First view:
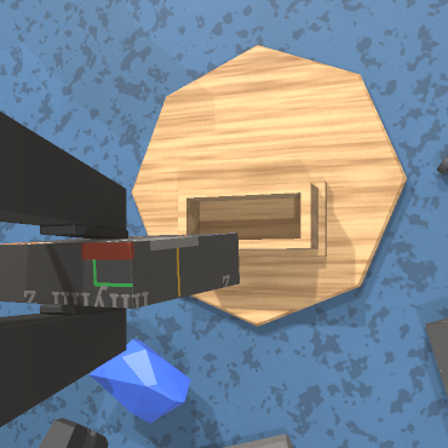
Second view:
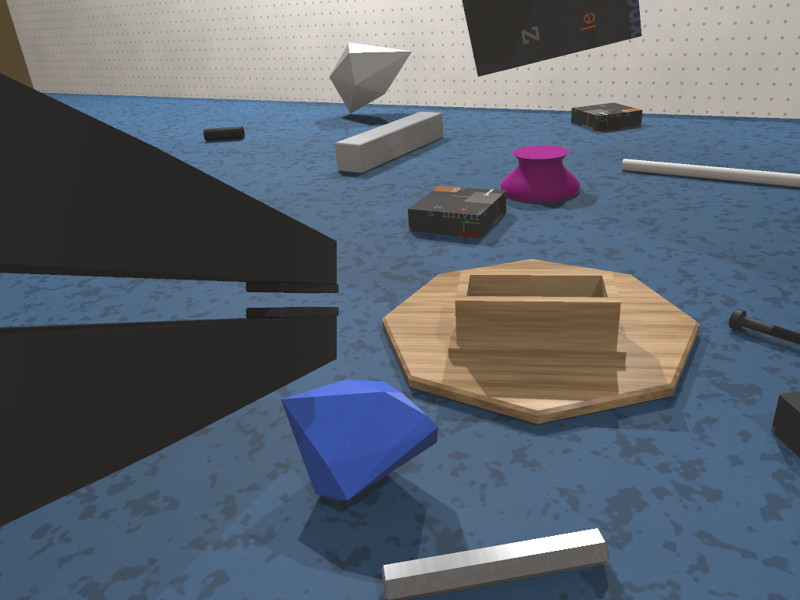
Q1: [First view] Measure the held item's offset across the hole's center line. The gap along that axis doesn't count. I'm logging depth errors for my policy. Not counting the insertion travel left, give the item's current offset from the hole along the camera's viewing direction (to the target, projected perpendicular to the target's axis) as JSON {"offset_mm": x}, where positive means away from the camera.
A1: {"offset_mm": -4.6}

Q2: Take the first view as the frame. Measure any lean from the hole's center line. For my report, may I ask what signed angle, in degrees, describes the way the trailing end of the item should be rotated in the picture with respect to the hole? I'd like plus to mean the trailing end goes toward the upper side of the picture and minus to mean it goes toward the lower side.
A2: +7°

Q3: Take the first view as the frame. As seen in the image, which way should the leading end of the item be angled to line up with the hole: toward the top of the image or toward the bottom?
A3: bottom

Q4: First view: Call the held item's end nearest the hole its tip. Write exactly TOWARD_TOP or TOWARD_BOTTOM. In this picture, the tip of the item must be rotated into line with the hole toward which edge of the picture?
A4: TOWARD_BOTTOM

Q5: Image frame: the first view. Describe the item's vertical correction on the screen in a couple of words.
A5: Move it up

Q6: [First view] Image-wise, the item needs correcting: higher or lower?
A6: Higher

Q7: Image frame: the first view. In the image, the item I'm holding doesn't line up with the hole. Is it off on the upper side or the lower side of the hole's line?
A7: lower

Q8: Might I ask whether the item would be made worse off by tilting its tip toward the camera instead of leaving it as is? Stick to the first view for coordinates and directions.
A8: Yes

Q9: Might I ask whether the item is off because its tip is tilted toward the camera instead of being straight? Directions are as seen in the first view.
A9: Yes
